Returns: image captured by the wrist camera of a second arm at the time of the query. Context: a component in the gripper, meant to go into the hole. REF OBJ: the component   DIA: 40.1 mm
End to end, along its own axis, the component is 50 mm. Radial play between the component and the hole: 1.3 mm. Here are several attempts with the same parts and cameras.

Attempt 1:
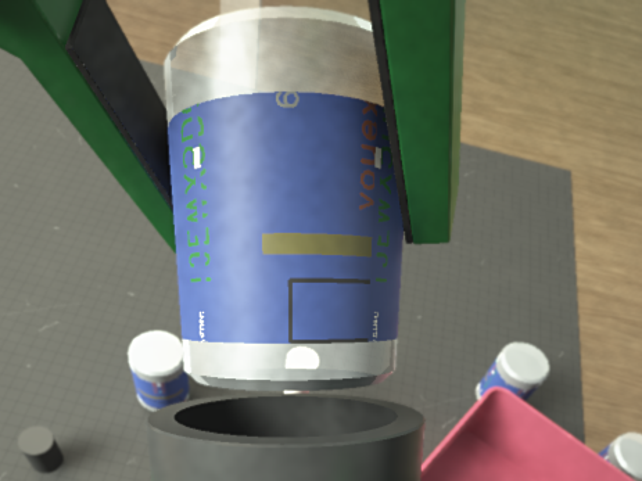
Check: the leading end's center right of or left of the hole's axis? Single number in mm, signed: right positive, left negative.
+1

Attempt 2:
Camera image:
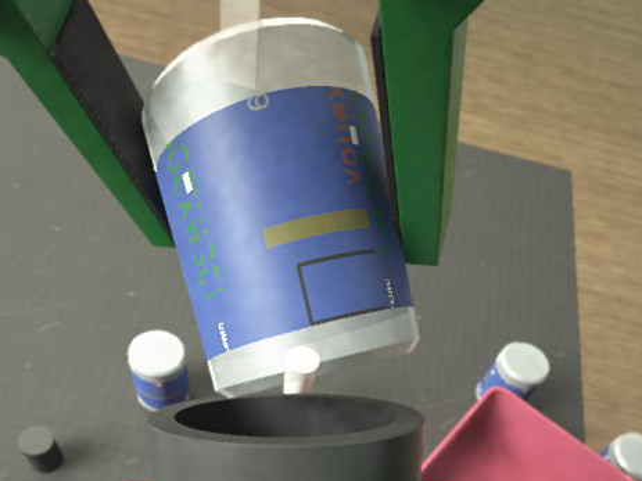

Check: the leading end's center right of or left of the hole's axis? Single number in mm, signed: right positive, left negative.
+6

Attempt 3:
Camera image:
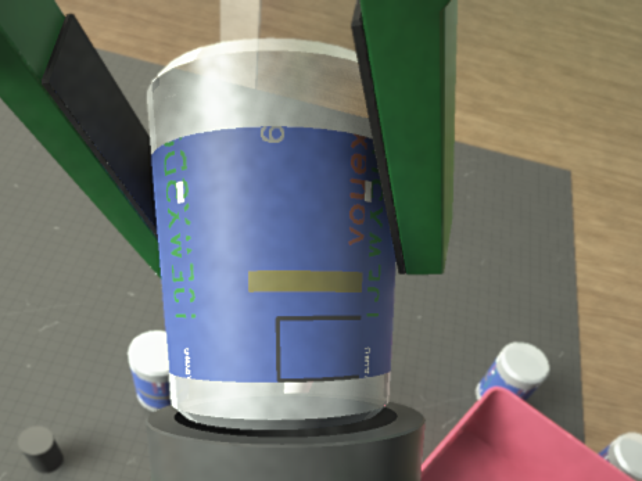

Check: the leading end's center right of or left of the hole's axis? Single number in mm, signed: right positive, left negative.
-1

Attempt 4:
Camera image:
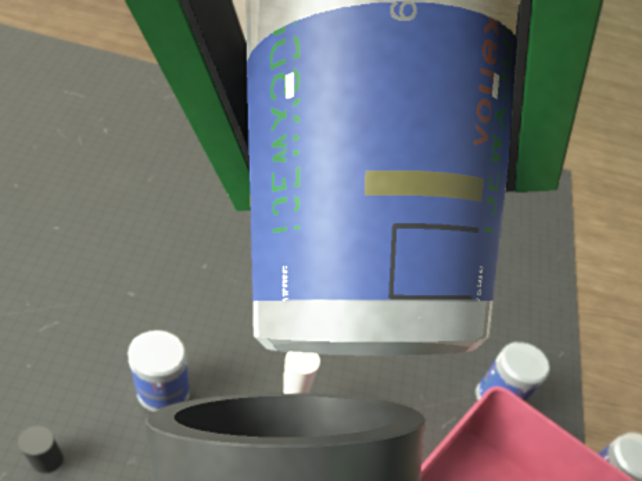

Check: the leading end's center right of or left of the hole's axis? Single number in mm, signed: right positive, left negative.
+15

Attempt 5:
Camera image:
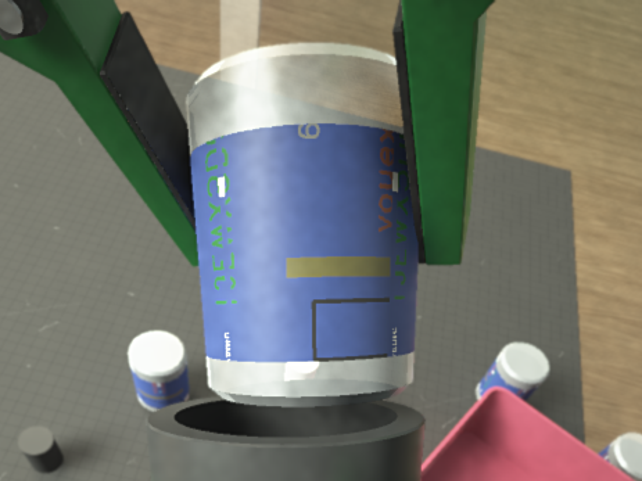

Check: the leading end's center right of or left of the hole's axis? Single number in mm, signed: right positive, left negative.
+5

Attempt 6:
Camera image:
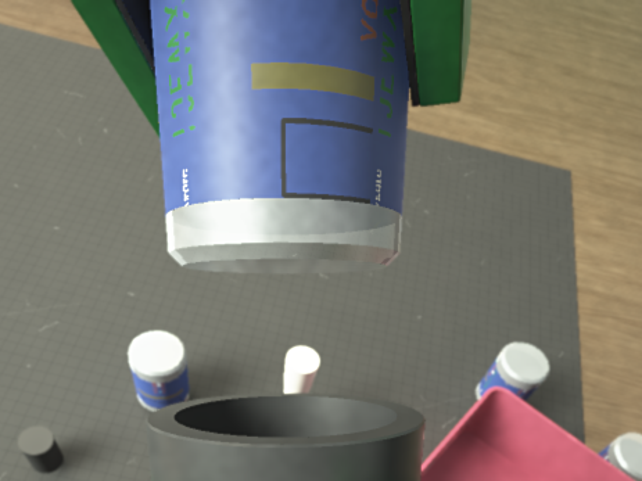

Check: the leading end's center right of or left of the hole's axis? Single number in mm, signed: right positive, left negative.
0

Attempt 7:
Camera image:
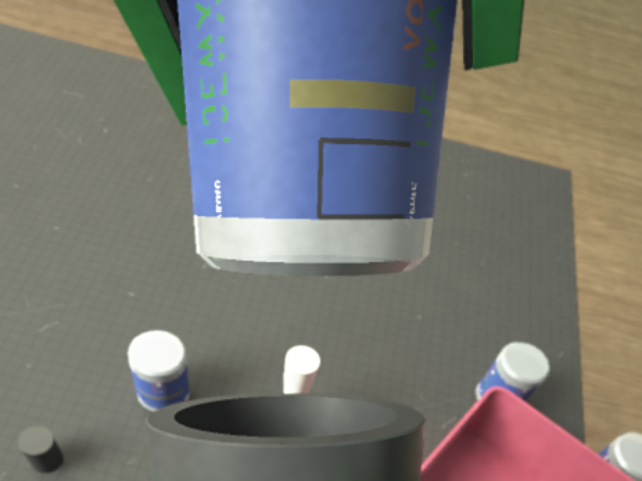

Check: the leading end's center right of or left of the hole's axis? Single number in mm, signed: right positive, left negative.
+5

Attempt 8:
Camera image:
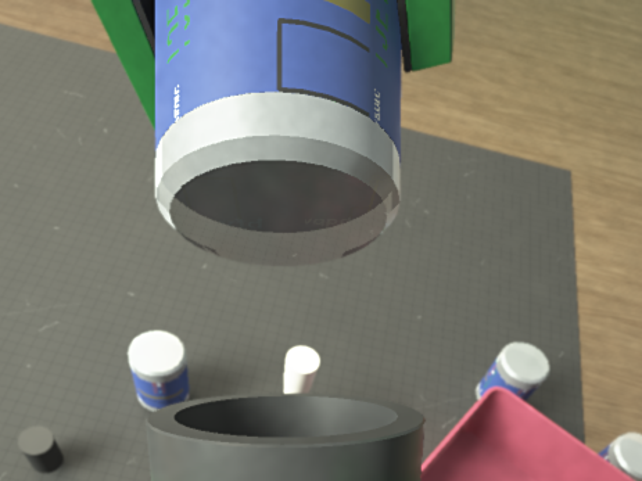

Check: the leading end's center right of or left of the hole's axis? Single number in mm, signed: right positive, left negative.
-1
